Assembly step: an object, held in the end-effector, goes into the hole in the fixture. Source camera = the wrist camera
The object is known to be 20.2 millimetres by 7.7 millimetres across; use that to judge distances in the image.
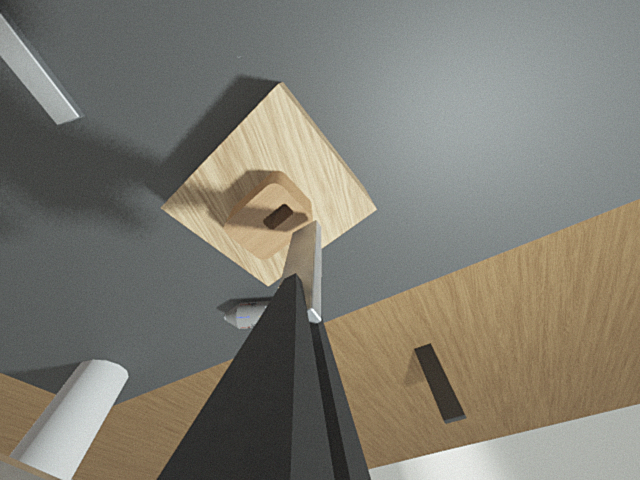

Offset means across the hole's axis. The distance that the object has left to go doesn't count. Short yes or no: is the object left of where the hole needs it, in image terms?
No

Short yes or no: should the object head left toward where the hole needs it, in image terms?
Yes

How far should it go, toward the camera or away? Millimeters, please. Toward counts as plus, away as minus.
+3 mm

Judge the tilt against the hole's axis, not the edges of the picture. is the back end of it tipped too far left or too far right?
left

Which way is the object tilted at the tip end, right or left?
Right

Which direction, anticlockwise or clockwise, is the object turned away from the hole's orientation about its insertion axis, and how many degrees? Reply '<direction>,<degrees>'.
clockwise,9.0

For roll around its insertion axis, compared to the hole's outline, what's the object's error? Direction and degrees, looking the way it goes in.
Clockwise 9.0°

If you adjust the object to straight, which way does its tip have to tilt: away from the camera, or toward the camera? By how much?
Toward the camera, 6.2 degrees
